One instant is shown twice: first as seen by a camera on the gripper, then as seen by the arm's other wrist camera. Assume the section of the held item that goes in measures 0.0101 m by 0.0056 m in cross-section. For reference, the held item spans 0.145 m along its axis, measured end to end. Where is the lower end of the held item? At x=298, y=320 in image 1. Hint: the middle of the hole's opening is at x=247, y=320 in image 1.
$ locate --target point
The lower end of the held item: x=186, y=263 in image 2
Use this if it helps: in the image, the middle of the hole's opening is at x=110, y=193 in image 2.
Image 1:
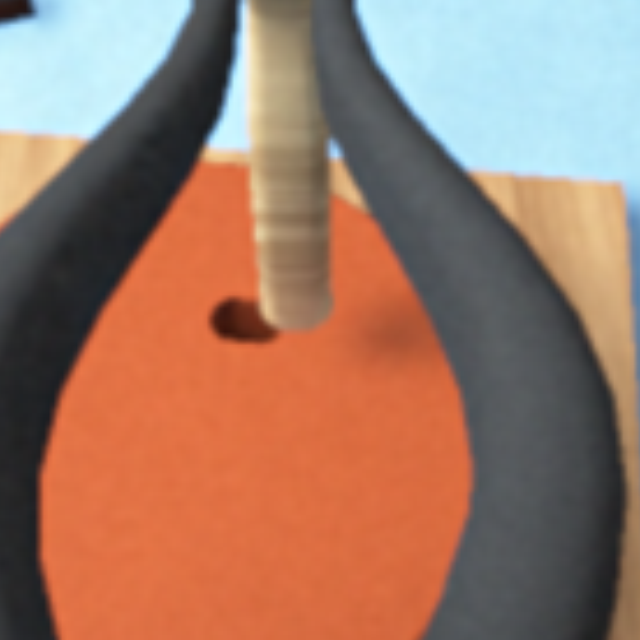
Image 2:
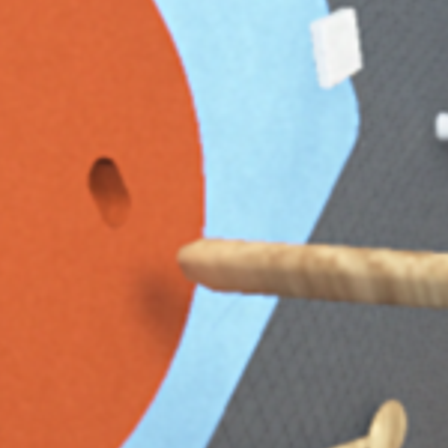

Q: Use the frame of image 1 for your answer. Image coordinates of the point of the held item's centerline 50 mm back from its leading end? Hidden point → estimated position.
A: x=288, y=121

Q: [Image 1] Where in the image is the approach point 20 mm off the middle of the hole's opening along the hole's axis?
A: x=241, y=249

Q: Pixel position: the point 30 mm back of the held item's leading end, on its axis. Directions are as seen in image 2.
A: x=376, y=277

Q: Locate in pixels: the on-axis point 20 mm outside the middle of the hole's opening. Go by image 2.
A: x=240, y=199

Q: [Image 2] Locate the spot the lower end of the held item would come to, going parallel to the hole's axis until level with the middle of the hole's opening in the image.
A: x=110, y=260

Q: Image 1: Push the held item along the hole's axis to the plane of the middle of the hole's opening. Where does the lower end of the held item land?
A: x=299, y=360

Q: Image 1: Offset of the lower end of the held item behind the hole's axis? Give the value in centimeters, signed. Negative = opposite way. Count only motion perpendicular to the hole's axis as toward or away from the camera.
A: -0.7

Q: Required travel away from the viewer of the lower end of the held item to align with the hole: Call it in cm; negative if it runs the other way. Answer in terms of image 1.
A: 0.7

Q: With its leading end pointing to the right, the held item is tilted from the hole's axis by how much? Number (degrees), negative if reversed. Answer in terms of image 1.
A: 0

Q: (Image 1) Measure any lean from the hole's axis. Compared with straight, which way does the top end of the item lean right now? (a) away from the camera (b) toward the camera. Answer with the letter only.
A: b

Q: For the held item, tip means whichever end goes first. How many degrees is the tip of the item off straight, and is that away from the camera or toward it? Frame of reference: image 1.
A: 2°, away from the camera

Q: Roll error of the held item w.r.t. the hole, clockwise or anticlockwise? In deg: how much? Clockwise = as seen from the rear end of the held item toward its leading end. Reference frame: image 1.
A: anticlockwise, 6°

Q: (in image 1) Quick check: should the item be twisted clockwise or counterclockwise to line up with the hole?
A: clockwise
